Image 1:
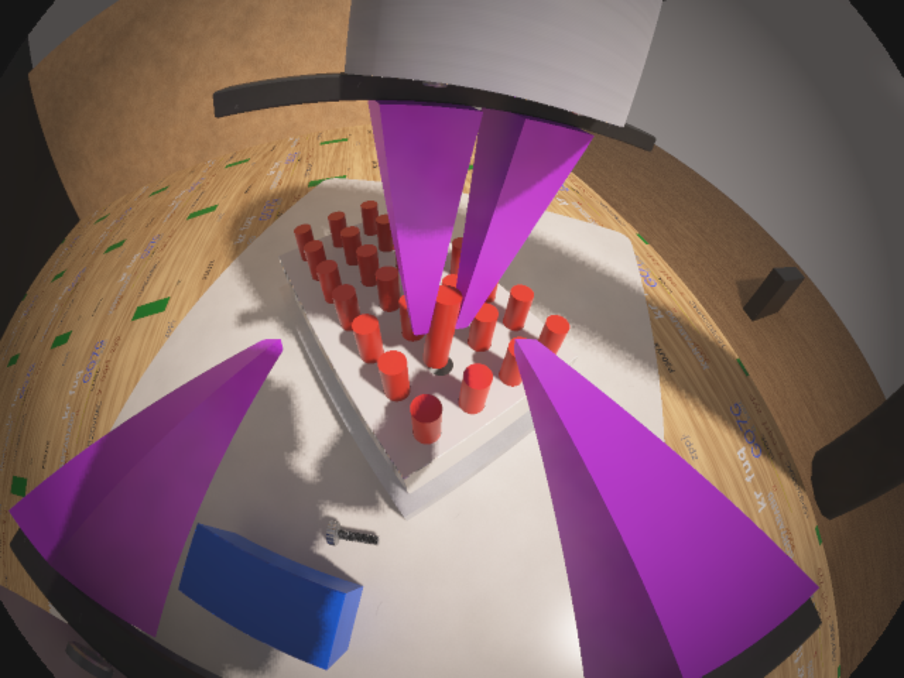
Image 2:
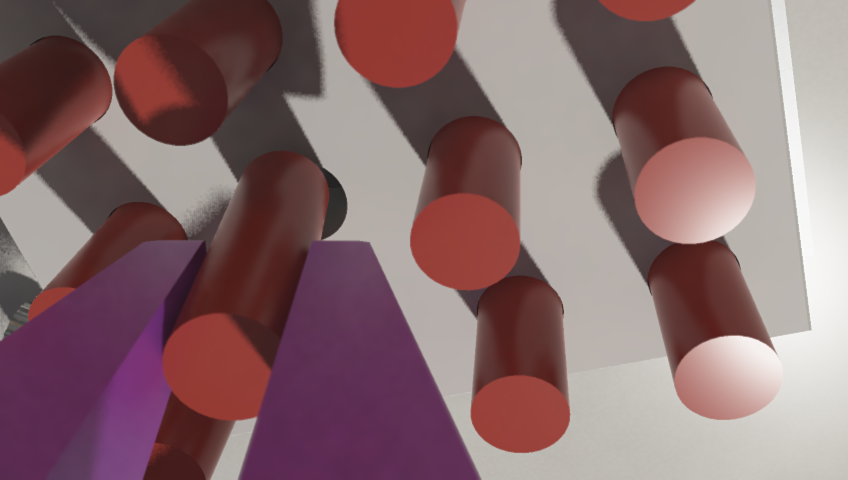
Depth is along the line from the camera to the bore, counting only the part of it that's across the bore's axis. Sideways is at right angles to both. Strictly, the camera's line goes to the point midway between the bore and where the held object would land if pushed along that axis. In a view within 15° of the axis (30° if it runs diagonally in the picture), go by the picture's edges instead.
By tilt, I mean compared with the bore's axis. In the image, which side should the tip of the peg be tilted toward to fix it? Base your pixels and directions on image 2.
Right
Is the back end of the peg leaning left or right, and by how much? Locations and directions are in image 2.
Right, 4.8°
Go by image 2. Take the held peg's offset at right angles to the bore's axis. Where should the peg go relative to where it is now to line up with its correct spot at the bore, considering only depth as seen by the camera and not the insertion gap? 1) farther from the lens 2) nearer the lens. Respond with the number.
1
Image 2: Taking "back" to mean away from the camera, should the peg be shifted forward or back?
back
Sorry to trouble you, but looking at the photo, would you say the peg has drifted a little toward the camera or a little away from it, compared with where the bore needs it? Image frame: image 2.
toward
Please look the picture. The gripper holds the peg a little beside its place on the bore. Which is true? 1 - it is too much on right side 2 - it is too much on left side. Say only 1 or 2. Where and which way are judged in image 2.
2
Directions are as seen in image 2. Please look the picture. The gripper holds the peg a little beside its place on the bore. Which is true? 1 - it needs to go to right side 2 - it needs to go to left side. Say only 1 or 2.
1
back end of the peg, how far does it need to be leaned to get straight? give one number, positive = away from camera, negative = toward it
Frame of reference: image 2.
+4.8°
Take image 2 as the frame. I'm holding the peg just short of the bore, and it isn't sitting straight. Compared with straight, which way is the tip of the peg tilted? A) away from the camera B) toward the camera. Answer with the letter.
A
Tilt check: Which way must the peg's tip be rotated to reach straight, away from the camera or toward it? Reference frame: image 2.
The tip must be rotated 4.8° toward the camera.
